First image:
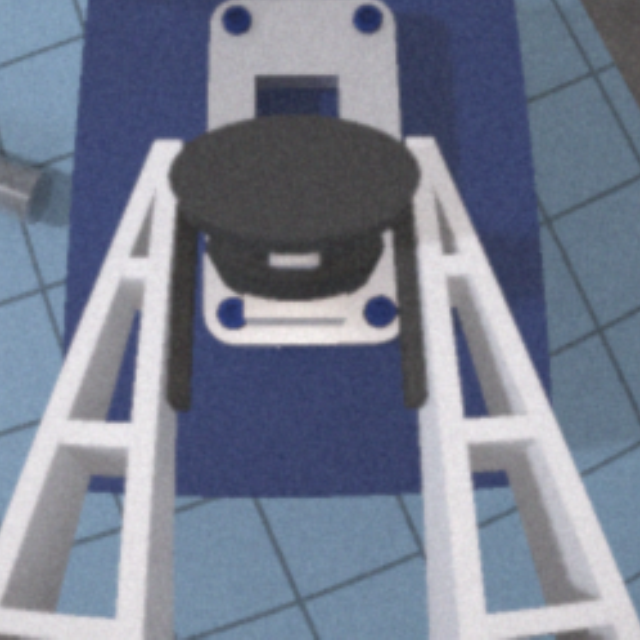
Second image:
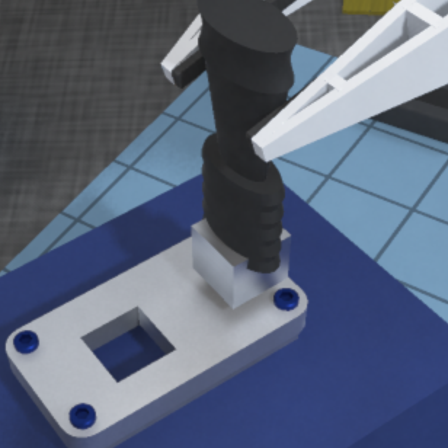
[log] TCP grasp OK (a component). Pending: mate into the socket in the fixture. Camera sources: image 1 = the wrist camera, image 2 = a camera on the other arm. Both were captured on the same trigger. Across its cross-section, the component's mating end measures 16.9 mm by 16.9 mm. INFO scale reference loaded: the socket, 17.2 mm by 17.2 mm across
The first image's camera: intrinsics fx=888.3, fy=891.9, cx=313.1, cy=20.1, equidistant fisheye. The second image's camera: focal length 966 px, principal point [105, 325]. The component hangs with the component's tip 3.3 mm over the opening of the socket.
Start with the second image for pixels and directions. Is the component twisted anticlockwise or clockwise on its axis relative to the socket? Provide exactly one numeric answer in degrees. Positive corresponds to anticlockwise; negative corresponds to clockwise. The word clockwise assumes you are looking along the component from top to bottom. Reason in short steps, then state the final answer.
Across its bottom, its midline runs from [213, 289] to [265, 260]
Matched to the socket, that would run from [213, 289] to [265, 260]
So it's rolled about 0°
Final answer: 0
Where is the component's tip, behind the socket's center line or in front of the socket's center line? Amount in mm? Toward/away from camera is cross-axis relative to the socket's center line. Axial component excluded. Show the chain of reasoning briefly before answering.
The second image: bottom at [239, 274], socket at [127, 343]
The first image: bottom at [295, 281], socket at [297, 115]
Let g be the gap along the axis, d the offset away from the second image's camera, and s the offset to the right in the second image
s ≈ 28.5 mm
In the second image it looks 13.8 mm out along the axis: 0.62 g + 0.78 d - 0.08 s = 13.8
In the first image it looks -30.7 mm out along the axis: 0.33 g - 0.51 d - 0.8 s = -30.7
Solving: g = 3.6 mm, d = 17.8 mm
Final answer: 17.8 mm behind
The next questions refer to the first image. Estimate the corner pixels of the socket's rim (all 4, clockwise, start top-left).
[254, 75], [339, 74], [341, 156], [253, 157]
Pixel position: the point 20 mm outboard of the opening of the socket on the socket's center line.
[297, 78]
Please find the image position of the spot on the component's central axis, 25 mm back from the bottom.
[295, 258]
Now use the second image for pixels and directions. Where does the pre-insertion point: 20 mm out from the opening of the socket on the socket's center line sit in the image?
[121, 290]
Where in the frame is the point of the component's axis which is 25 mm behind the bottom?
[241, 203]
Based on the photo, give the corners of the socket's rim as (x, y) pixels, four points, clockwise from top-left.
[80, 337], [137, 305], [176, 349], [117, 383]
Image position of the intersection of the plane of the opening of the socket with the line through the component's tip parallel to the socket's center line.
[239, 283]
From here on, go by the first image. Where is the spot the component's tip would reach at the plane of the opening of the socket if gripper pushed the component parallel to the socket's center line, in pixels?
[295, 284]
